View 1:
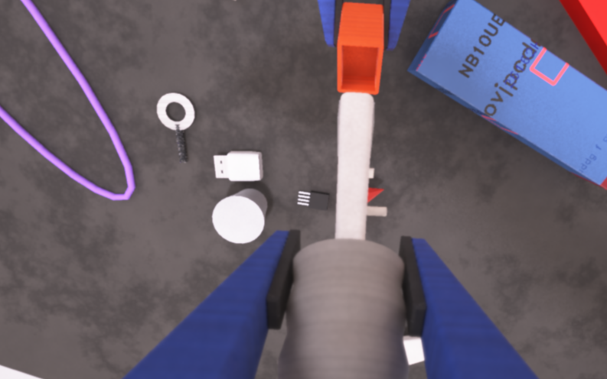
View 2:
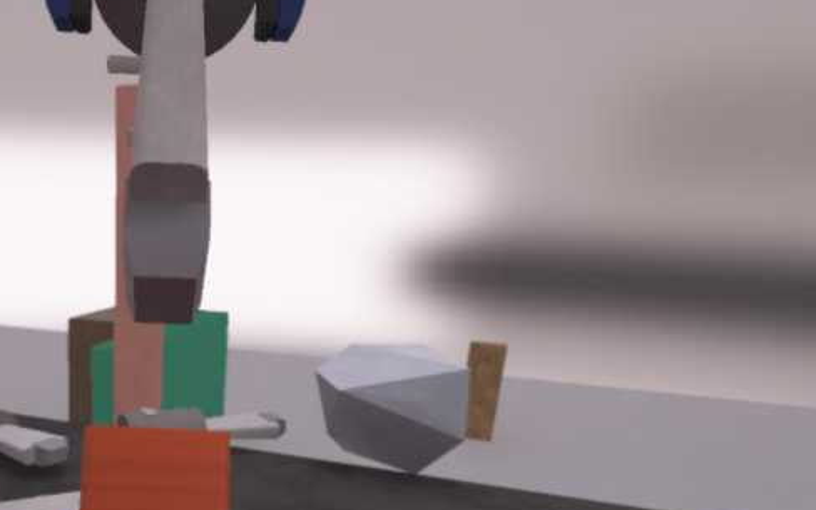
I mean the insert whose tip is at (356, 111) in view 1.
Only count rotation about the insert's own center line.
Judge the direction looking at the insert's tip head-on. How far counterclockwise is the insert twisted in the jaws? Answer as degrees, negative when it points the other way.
0
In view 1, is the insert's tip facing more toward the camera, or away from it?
away
